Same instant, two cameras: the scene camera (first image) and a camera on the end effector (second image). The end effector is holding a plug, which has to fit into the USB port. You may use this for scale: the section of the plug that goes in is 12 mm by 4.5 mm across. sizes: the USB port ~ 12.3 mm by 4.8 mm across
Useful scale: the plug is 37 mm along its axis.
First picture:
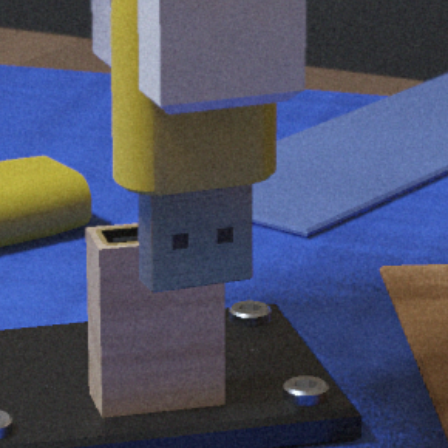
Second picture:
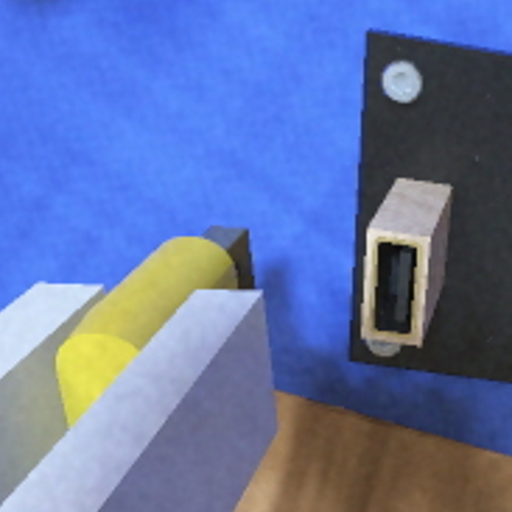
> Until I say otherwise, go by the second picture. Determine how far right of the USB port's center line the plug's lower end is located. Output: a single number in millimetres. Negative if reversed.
-19
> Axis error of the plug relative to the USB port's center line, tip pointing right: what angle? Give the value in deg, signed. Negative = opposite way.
0
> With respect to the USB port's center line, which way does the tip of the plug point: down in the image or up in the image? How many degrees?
0°
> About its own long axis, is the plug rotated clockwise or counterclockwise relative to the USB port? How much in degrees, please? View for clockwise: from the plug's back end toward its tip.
counterclockwise, 7°
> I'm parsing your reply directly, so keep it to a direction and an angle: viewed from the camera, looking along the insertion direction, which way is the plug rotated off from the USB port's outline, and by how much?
counterclockwise 7°
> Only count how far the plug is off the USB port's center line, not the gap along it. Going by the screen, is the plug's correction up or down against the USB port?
The correction is down on the screen.
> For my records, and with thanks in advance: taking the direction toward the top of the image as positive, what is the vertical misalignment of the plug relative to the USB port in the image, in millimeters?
+3 mm
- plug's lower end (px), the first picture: (195, 280)
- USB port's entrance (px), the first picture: (154, 232)
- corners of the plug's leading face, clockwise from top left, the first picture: (138, 280), (238, 266), (253, 279), (151, 294)
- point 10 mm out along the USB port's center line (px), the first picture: (154, 153)
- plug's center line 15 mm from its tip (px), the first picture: (195, 151)
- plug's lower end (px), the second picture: (235, 271)
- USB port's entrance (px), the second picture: (394, 288)
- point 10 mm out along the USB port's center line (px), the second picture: (380, 321)
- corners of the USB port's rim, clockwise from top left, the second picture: (378, 240), (417, 246), (410, 334), (372, 329)
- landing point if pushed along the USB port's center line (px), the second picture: (238, 268)
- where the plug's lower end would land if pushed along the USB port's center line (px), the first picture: (195, 289)
